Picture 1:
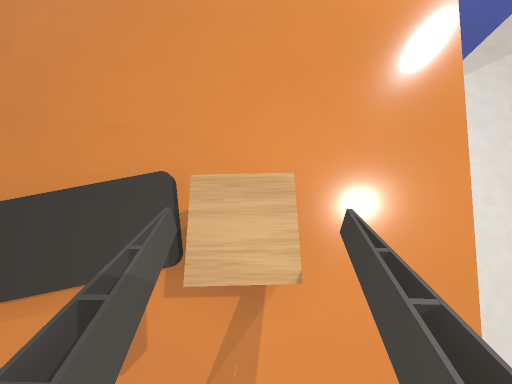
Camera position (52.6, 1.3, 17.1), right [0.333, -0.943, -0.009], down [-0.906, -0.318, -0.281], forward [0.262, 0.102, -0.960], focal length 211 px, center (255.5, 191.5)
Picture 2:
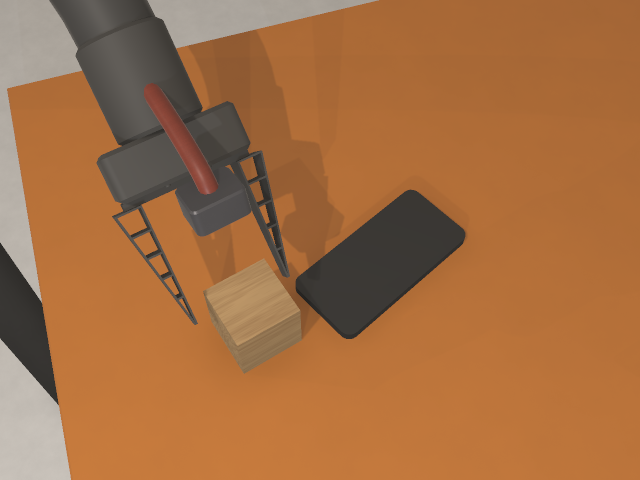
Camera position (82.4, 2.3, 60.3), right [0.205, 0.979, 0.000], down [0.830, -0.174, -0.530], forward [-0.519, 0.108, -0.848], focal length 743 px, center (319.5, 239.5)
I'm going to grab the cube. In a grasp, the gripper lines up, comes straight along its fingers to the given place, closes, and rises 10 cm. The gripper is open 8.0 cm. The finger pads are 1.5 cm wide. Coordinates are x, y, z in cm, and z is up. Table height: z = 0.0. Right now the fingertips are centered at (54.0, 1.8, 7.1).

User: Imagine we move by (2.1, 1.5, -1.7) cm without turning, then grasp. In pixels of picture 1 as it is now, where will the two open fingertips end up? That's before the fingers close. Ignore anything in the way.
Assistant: (176, 182) and (313, 183)

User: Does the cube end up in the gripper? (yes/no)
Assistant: yes

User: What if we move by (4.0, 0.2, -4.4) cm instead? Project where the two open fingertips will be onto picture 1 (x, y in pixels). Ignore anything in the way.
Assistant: (219, 175) and (329, 176)

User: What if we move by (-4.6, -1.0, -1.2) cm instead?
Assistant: (159, 323) and (331, 326)

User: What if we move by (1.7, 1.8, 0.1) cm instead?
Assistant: (155, 176) and (315, 177)
